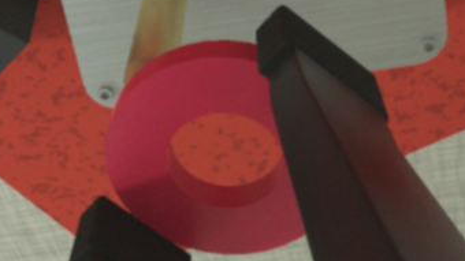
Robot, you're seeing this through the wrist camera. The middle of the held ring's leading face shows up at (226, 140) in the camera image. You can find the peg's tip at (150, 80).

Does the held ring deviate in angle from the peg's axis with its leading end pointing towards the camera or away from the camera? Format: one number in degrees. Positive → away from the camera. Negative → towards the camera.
-4
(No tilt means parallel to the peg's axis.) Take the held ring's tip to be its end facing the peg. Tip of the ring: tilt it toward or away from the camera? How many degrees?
Away, 4°
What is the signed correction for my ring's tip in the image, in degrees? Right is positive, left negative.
-3°
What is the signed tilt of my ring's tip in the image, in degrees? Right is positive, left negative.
3°
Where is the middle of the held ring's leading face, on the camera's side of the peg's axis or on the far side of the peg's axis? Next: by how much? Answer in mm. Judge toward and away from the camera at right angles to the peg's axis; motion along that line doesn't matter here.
5.7 mm to the far side
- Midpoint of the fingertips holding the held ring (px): (221, 149)
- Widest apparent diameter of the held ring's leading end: 235 px
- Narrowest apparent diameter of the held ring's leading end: 191 px
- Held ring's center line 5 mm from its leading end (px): (225, 157)
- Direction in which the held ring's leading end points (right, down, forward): [0.09, -0.42, 0.90]
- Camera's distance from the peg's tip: 16.6 cm
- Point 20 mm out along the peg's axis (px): (140, 137)
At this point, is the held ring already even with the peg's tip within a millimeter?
No
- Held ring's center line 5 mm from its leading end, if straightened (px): (226, 156)
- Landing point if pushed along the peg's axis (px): (227, 113)
